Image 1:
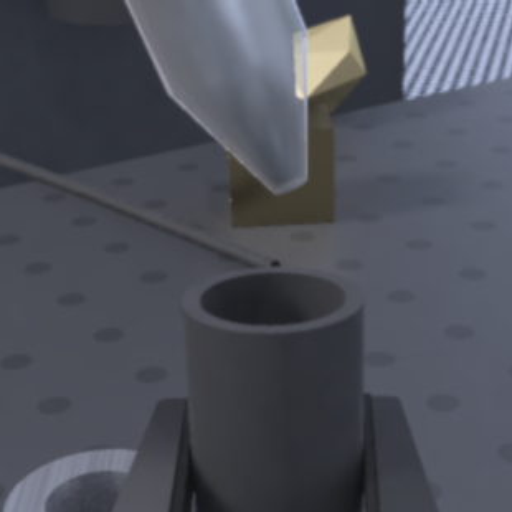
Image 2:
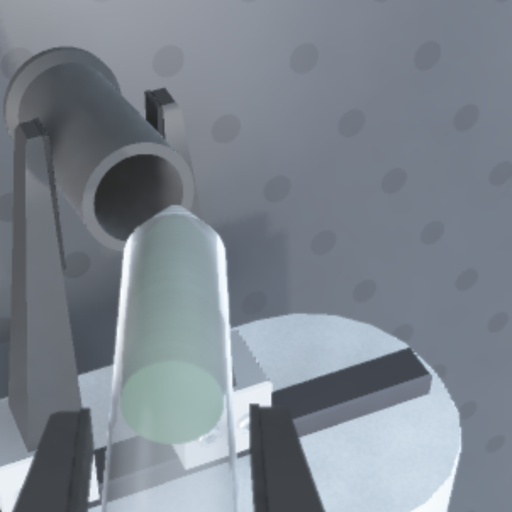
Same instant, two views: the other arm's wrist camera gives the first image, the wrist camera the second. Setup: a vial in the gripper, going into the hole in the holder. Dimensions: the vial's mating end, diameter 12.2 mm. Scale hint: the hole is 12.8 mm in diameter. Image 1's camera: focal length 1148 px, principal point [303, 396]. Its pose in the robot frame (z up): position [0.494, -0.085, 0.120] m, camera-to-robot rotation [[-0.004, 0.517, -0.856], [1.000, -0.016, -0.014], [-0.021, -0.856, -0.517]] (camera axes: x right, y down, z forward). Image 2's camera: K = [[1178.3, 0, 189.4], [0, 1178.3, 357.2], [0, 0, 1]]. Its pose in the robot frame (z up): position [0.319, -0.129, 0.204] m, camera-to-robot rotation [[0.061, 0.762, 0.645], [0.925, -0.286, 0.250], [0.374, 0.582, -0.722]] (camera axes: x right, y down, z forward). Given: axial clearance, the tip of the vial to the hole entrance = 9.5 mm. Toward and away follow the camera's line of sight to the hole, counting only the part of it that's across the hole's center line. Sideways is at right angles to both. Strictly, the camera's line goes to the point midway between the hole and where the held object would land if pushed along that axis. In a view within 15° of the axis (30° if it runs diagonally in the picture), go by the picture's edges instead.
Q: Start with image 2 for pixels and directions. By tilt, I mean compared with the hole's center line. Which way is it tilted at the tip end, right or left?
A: right
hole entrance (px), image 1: [273, 297]
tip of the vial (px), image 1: [290, 186]
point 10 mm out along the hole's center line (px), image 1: [269, 184]
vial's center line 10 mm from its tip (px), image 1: [242, 74]
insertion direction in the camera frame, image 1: [0.02, 0.90, 0.44]
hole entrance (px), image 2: [139, 198]
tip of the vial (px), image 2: [175, 215]
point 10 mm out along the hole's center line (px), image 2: [165, 230]
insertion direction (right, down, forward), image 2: [-0.37, -0.51, 0.78]
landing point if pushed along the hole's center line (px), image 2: [149, 186]
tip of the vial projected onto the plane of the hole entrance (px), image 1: [292, 291]
